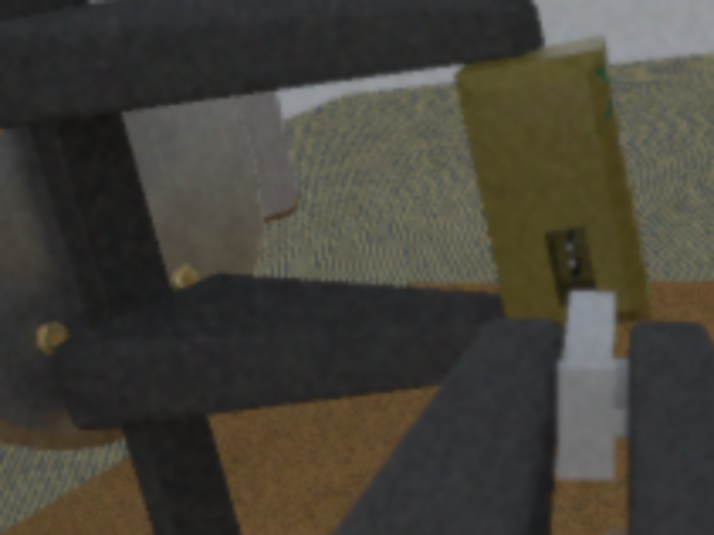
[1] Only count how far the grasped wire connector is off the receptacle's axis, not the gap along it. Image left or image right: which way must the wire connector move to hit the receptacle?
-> Image left
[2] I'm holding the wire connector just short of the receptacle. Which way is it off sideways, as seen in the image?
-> Right.
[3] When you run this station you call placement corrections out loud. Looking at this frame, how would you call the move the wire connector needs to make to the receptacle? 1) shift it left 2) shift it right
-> 1
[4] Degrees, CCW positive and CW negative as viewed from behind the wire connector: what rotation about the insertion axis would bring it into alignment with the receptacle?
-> 11°
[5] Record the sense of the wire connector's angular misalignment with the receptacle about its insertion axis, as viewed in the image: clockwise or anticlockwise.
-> clockwise
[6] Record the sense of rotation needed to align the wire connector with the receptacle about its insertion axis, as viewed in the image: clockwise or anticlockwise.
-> anticlockwise
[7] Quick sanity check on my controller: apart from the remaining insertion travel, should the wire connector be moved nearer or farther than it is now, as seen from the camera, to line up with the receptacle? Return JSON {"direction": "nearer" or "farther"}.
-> {"direction": "nearer"}
